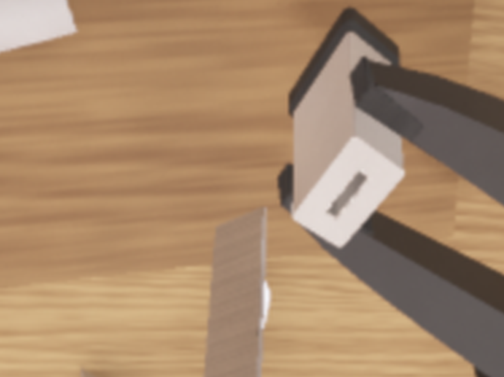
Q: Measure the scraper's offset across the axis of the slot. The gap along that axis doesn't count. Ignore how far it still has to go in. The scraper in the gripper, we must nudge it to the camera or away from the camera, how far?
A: Away from the camera, 10.7 mm.

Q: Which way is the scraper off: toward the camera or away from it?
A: Toward the camera, 10.7 mm.

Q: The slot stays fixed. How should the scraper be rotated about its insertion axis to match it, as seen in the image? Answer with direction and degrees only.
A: counterclockwise 30 degrees

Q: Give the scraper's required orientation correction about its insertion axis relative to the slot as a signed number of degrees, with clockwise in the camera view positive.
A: -30°

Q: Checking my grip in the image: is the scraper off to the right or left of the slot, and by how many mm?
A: Left, 22.5 mm
